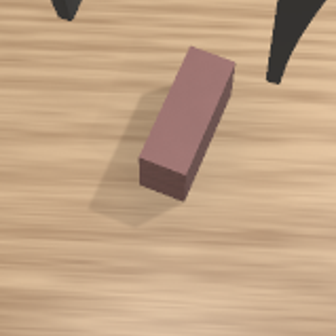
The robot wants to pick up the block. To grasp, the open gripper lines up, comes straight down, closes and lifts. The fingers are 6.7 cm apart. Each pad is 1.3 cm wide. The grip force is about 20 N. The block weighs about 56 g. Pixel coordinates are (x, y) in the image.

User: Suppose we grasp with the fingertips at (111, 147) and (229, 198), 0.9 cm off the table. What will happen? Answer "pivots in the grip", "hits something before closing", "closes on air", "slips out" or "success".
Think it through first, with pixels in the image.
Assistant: Way in: clear.
The fingers overlap it by 2.8 cm from their tips.
Width at the pads: 2.5 cm
Once gripped, the pads press on it head-on.
Weight: about 56 g
Center of mass: (187, 124), 2.5 cm horizontally from the middle of where it's gripped
The pads can hold that.
Answer: success
